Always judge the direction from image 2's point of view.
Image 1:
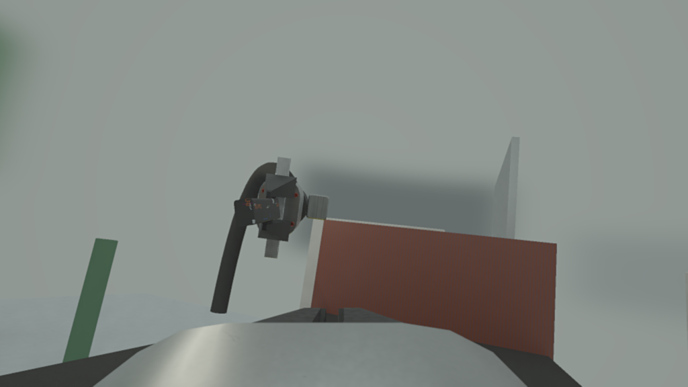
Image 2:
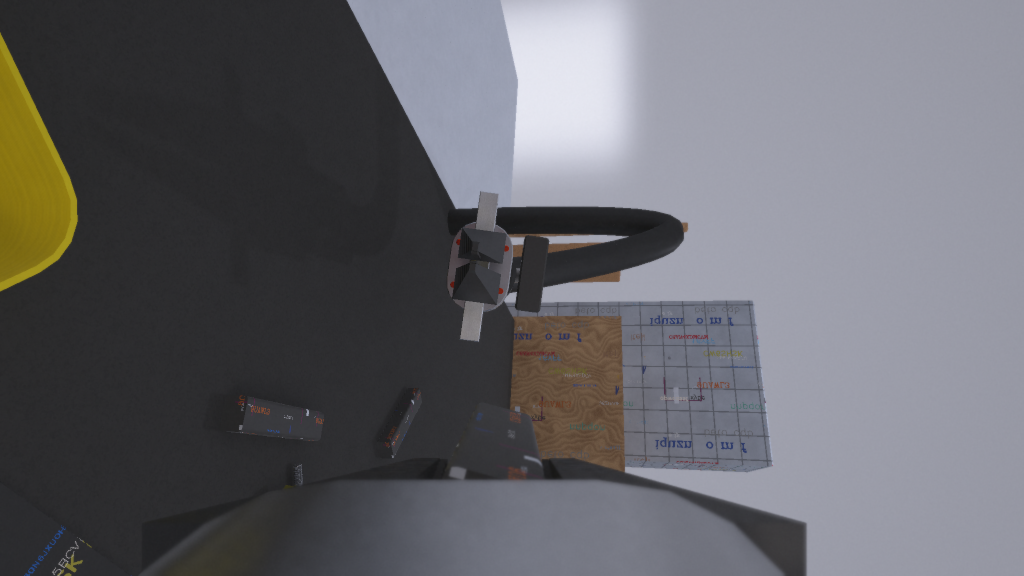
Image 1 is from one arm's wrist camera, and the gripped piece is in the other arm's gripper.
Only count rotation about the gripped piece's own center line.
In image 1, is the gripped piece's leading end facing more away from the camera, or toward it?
Toward

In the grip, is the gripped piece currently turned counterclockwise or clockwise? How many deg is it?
15 deg clockwise

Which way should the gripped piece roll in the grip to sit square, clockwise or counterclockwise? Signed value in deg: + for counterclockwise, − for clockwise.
+15
